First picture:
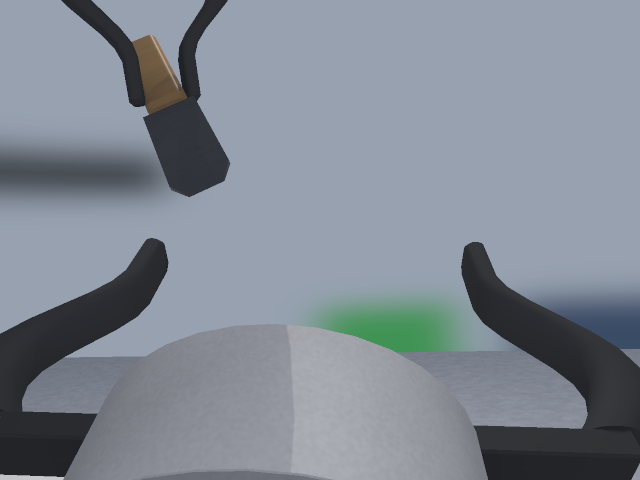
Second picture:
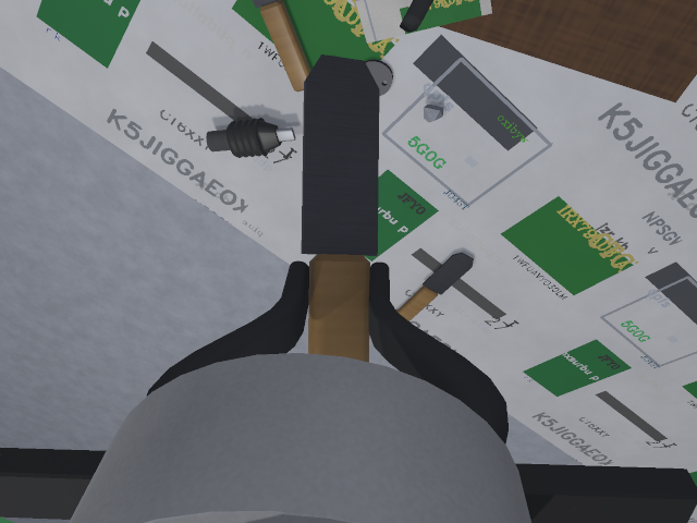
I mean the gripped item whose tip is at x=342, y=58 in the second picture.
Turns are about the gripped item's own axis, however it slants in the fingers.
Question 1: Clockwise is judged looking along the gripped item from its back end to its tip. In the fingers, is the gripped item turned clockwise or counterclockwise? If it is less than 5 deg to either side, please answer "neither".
Clockwise
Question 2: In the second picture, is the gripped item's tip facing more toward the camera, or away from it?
Away
